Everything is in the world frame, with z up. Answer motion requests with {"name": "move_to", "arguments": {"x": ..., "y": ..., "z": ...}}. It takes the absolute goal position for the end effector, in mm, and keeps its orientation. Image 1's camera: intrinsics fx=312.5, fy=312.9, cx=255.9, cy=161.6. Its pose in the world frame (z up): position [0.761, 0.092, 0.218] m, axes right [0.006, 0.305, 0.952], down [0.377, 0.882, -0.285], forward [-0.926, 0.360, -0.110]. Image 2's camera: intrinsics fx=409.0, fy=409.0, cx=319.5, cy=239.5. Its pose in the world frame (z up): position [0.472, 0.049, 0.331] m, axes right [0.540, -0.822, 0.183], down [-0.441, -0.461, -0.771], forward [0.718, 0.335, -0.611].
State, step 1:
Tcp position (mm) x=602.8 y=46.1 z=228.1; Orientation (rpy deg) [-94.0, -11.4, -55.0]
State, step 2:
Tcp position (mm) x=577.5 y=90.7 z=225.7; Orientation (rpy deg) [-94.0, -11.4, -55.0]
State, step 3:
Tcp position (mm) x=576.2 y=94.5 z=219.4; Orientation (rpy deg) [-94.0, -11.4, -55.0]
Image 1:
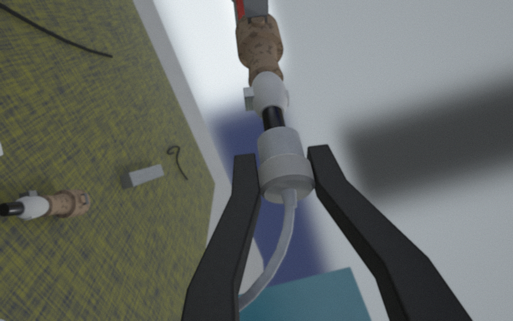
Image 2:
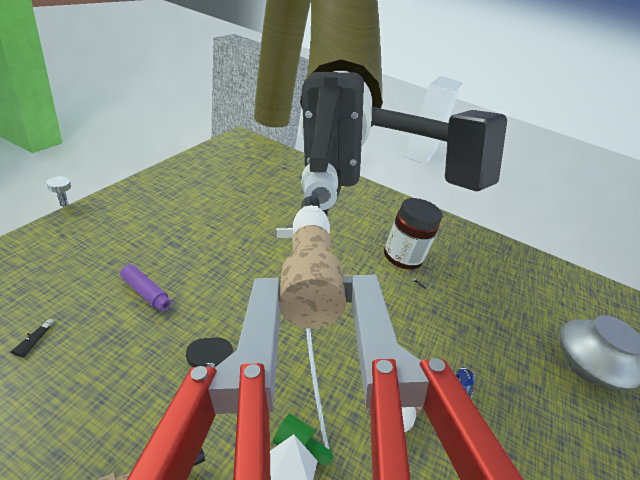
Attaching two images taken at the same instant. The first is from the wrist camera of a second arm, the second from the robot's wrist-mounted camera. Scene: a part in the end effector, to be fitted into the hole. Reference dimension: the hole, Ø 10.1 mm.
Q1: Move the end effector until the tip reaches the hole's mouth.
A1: {"name": "move_to", "arguments": {"x": 586.1, "y": 94.8, "z": 219.8}}
